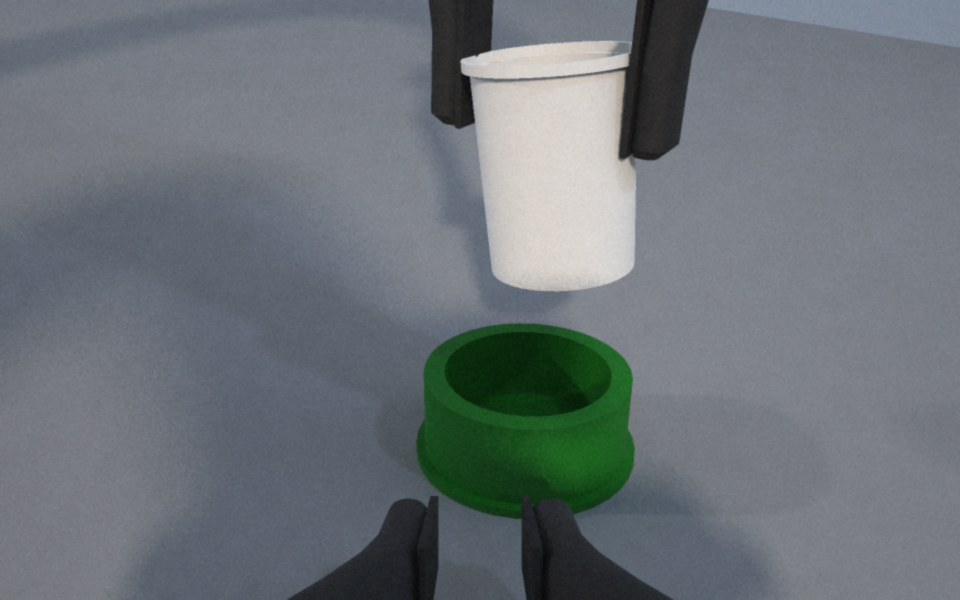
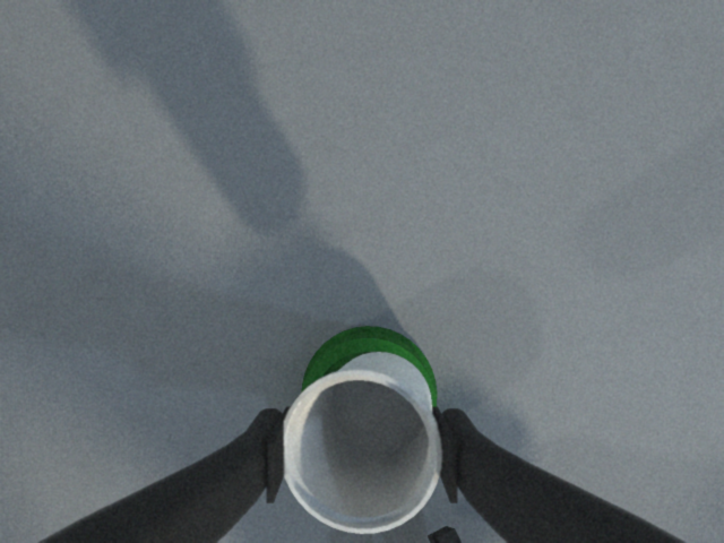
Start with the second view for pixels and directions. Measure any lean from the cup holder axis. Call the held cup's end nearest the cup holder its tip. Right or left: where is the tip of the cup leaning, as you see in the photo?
right
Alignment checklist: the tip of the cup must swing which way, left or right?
left
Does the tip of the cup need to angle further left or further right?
Further left
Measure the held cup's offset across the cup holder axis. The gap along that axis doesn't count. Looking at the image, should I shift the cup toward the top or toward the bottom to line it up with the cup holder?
Shift it toward the bottom of the image.
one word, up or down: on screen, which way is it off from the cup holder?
up
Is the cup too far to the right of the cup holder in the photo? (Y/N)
Y
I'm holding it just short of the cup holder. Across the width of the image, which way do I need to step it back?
To the left.
